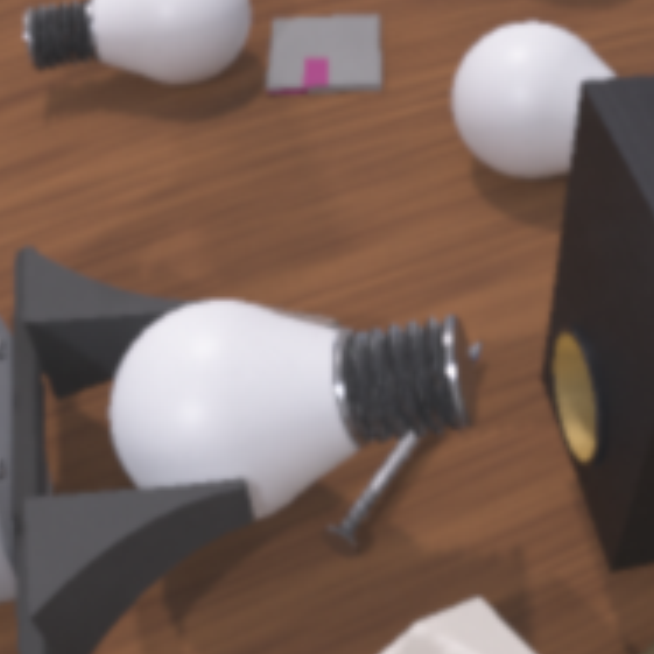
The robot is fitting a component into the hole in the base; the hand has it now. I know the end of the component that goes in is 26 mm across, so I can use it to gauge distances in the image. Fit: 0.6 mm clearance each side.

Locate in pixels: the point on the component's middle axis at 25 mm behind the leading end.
[354, 389]

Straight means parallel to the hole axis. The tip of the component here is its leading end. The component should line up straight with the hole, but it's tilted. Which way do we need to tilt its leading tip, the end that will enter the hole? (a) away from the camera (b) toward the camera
a

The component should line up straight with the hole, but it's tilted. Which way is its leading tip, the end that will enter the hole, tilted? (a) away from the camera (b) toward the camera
b

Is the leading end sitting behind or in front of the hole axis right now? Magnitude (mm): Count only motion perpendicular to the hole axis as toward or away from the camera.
Can't tell exactly from this view: somewhere between 1 mm in front and 11 mm behind. A closer look or another angle would help.

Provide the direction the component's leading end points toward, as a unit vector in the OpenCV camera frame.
[0.97, -0.15, -0.19]

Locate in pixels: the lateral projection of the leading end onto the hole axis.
[478, 412]

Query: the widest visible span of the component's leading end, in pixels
109

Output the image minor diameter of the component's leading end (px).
17

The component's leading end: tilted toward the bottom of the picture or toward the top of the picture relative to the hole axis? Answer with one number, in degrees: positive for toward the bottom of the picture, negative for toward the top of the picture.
0

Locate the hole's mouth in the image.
[574, 397]

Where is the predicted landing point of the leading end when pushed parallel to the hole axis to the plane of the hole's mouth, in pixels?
[559, 356]

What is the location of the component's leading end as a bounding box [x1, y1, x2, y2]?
[453, 316, 478, 424]

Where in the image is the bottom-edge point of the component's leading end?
[475, 424]

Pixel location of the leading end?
[466, 370]
